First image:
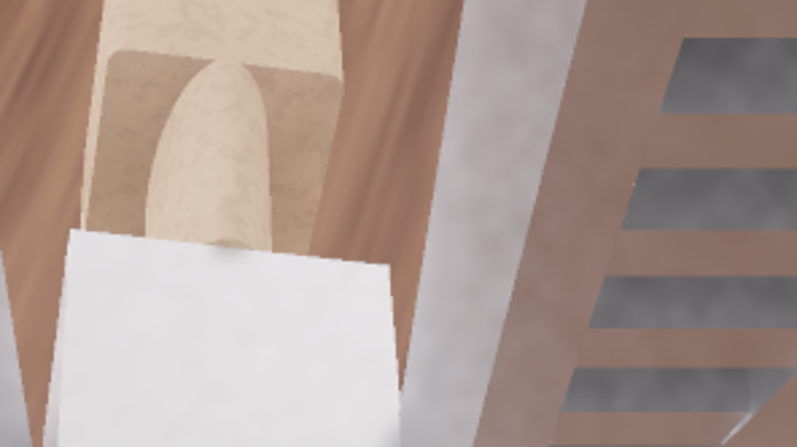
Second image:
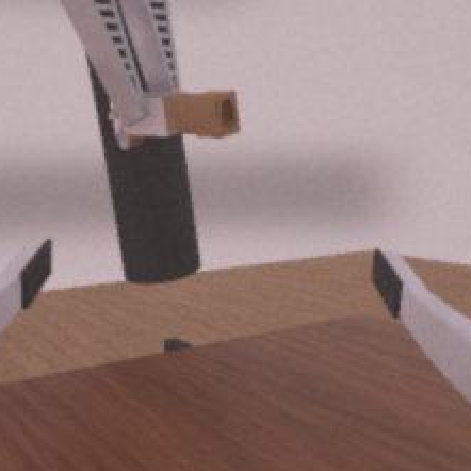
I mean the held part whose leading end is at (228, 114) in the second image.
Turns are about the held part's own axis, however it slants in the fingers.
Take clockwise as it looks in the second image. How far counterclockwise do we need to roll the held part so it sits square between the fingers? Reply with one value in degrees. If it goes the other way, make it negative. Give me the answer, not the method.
-8
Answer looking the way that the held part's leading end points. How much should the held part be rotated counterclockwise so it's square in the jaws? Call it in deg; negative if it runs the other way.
8
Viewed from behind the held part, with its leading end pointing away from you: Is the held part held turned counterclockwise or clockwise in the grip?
clockwise
